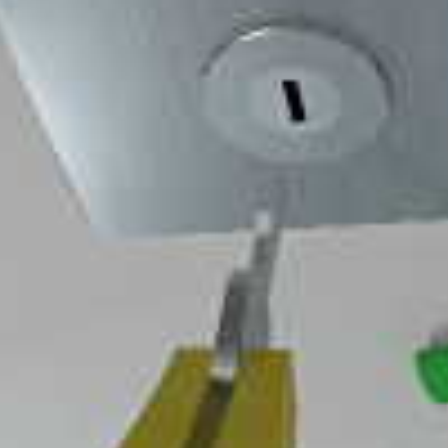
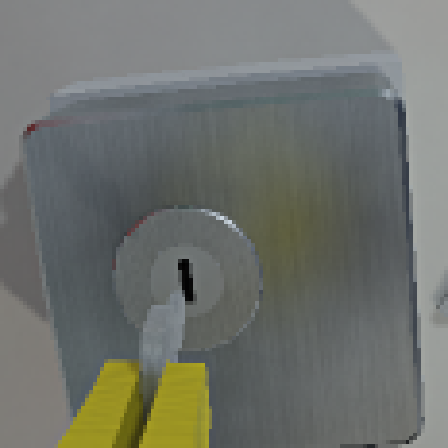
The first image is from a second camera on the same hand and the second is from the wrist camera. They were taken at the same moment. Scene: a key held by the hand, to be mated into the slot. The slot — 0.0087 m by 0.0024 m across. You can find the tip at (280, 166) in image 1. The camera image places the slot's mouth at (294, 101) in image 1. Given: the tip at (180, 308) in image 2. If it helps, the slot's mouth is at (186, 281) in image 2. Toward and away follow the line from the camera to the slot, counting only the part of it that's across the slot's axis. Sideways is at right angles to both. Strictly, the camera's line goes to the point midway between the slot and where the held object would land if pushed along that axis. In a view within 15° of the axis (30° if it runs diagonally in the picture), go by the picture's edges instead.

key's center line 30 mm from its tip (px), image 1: (245, 348)
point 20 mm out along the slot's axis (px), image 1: (282, 205)
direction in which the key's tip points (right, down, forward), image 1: [0.06, -0.79, 0.62]
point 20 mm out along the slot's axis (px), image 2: (169, 318)
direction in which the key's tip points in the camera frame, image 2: [-0.07, -0.27, 0.96]
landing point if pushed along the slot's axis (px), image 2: (190, 284)
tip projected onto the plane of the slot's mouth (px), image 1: (288, 99)
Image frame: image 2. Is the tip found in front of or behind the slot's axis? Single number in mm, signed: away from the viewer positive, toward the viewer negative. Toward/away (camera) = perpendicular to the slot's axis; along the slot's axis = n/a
0.1
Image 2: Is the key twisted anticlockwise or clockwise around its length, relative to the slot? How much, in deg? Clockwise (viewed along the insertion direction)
clockwise, 5 degrees
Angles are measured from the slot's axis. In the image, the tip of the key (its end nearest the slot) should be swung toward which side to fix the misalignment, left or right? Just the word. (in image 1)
left
